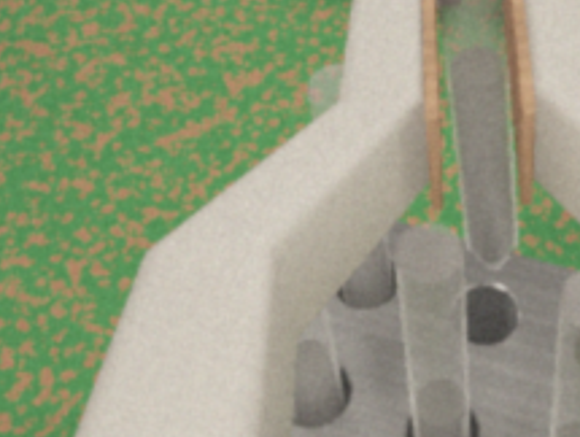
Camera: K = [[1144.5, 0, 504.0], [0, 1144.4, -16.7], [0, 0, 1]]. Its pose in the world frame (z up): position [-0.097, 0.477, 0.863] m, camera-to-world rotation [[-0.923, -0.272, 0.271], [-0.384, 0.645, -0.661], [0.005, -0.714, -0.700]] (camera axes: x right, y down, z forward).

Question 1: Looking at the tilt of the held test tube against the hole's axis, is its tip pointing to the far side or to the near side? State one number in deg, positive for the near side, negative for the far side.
-0.7
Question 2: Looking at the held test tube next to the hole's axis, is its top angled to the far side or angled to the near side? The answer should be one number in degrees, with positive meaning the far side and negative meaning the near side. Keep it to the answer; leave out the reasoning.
-0.7
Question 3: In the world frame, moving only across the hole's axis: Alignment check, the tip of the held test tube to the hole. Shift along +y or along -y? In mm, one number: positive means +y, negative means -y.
6.5
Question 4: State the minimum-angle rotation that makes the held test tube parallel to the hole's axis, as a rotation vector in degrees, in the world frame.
[2, -2, 0]
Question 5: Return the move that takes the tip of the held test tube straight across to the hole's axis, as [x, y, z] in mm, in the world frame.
[-1.2, 6.5, 0.0]
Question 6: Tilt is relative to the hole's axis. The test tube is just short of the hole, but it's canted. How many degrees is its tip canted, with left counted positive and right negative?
-2.6°
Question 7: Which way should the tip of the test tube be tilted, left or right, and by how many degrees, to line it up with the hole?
Left, 2.6 degrees
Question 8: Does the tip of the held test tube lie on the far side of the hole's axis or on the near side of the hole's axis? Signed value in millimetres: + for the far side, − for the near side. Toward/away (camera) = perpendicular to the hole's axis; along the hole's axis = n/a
6.4
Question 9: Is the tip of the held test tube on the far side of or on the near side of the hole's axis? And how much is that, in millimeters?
Far side, 6.4 mm
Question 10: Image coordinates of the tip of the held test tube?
(494, 264)
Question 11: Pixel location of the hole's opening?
(485, 313)
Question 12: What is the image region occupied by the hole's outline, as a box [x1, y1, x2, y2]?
[452, 284, 518, 343]
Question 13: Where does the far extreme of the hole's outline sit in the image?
(485, 284)
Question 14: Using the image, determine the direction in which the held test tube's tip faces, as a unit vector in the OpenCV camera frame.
[0.04, 0.70, 0.71]
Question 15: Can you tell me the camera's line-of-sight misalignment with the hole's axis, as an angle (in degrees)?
29.5°
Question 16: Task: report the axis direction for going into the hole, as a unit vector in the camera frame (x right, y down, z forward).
[-0.01, 0.71, 0.70]
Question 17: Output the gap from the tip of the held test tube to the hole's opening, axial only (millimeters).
3.8 mm
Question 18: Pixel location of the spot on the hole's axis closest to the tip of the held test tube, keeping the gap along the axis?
(485, 300)
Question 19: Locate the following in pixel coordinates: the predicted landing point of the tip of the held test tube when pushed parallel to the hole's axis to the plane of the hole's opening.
(494, 277)
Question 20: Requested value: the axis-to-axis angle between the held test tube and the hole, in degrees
2.7°
